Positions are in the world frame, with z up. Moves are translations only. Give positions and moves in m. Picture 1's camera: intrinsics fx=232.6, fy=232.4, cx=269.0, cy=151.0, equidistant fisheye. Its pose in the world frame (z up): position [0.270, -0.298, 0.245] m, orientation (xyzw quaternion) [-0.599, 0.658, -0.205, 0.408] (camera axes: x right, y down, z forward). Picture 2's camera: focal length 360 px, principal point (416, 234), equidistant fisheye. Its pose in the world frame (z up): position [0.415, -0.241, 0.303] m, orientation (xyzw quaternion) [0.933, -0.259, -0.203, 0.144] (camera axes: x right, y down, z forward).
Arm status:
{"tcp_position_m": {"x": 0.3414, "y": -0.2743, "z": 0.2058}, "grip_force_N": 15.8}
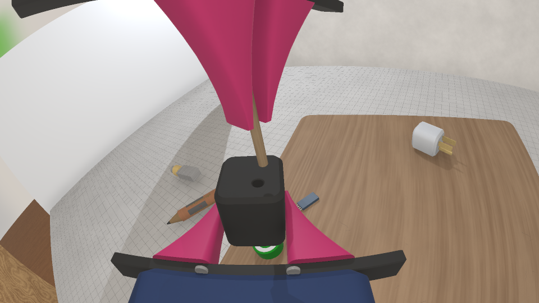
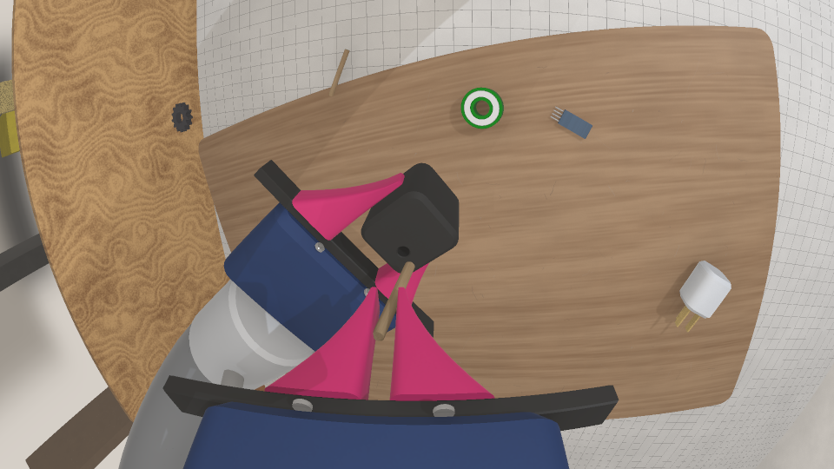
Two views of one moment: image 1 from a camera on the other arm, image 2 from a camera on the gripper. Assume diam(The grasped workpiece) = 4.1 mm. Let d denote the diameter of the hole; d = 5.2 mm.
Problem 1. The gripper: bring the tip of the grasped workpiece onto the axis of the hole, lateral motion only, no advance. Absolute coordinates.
{"x": 0.3388, "y": -0.2716, "z": 0.2067}
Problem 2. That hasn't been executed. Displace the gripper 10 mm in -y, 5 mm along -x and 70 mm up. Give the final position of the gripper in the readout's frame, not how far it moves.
{"x": 0.3364, "y": -0.2843, "z": 0.2758}
